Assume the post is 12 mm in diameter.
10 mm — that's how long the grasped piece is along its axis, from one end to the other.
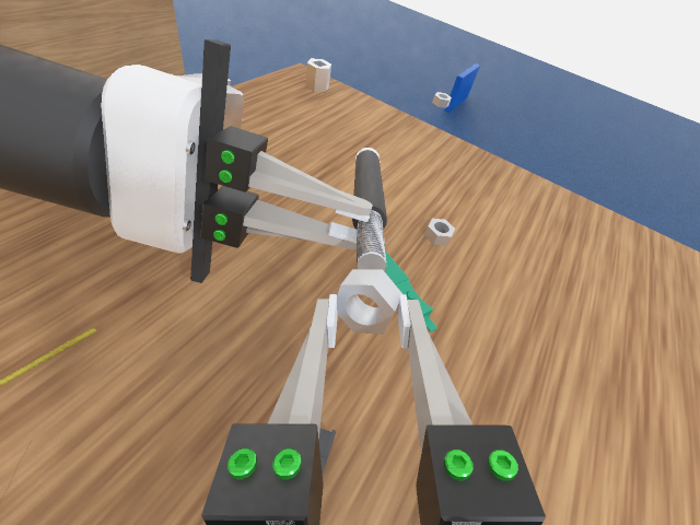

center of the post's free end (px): (371, 265)
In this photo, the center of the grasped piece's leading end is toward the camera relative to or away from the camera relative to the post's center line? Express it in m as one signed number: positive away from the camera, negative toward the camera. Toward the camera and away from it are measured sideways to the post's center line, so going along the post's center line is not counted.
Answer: 0.0015
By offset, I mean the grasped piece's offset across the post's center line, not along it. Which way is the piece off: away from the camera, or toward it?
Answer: away
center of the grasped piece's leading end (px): (372, 293)
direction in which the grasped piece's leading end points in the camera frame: [0.35, -0.48, 0.81]
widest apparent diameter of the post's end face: 30 px
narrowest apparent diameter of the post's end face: 25 px
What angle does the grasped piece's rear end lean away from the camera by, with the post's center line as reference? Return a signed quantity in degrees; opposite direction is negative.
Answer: -3
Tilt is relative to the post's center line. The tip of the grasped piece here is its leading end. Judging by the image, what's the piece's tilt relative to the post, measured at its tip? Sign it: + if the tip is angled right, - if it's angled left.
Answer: 20°
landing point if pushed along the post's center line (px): (371, 268)
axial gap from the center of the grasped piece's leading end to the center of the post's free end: 0.0154 m
